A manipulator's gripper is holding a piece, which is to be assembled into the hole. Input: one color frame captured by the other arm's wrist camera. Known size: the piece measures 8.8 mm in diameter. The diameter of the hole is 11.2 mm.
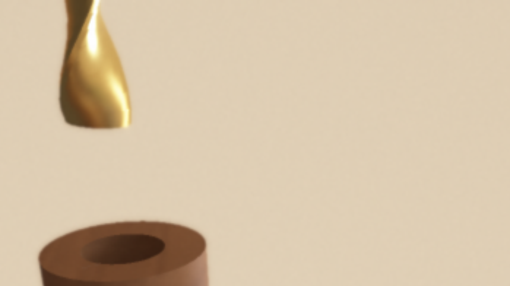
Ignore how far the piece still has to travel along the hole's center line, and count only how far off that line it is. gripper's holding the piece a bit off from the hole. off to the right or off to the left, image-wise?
to the left

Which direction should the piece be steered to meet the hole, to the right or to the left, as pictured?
It should be steered to the right.

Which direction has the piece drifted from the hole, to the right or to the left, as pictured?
It has drifted to the left.

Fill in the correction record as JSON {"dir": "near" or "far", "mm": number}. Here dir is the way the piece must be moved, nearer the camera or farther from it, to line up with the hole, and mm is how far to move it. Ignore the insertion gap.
{"dir": "near", "mm": 4.2}

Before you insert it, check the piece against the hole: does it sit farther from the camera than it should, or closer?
Farther

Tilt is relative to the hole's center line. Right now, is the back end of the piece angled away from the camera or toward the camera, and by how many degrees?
Toward the camera, 12 degrees

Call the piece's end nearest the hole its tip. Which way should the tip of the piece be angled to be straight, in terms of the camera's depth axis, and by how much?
Toward the camera, 12°

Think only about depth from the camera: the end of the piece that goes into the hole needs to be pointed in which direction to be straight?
Toward the camera
